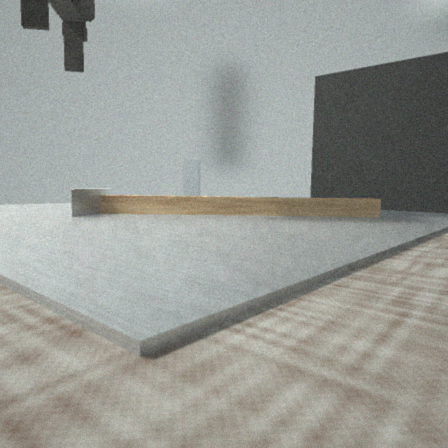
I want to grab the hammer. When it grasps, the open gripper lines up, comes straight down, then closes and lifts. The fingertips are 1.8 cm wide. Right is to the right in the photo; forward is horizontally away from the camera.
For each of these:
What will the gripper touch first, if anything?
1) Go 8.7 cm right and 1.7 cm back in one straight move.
Nothing
